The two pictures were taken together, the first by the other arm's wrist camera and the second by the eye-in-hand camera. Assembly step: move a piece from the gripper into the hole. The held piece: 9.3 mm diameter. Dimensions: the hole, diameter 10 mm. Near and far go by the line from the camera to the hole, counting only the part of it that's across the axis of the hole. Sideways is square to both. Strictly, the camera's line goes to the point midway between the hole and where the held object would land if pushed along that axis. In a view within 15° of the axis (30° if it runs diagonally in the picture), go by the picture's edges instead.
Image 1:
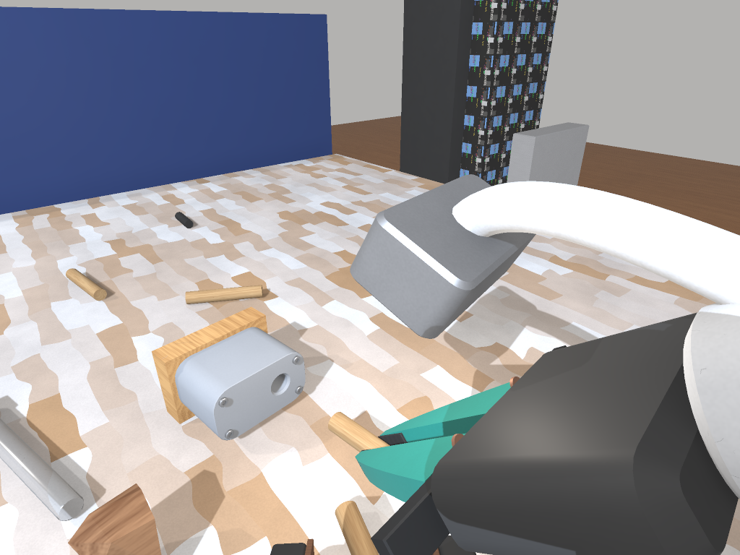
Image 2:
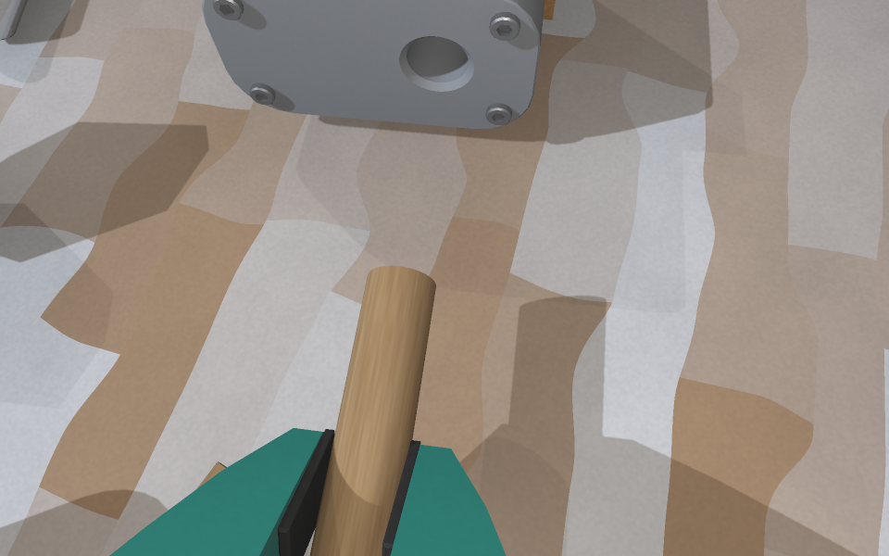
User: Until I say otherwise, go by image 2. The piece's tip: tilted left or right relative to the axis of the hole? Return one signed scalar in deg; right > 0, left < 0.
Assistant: 0.0
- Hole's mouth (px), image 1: (280, 384)
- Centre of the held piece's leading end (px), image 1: (335, 421)
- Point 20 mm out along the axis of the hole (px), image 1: (307, 403)
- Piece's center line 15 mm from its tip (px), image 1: (359, 438)
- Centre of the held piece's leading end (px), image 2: (401, 282)
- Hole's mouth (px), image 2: (436, 65)
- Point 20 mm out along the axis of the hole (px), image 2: (417, 167)
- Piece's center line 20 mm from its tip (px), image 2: (375, 429)
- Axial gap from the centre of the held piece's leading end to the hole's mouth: 38.7 mm
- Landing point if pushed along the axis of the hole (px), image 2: (441, 64)
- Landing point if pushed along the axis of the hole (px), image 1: (281, 383)
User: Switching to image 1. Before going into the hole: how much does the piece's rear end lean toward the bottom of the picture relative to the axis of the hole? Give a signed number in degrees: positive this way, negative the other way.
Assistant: 0.0
